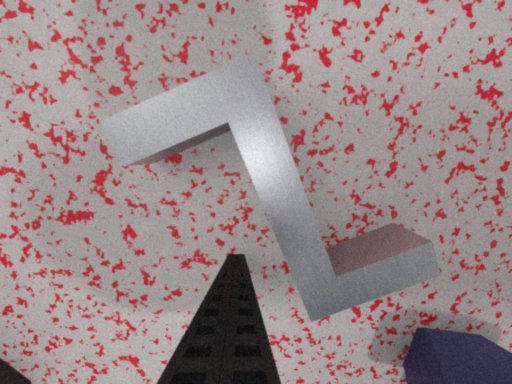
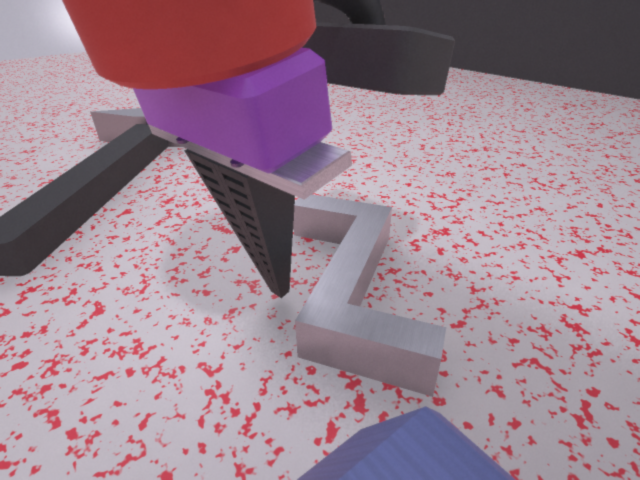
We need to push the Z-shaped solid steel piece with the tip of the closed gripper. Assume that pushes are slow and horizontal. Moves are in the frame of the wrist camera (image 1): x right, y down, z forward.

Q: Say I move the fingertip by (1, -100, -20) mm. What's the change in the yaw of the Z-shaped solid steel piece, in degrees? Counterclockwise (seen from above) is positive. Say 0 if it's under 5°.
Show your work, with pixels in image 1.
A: The push goes from (236, 258) to (233, 25).
In image 1, it goes mostly up.
The center of mass is at (282, 199).
The push's line passes left of the center of mass.
Pushing up, left of the center of mass, turns it clockwise.
Answer: -22

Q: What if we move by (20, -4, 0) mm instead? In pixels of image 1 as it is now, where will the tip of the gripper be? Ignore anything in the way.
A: (276, 250)
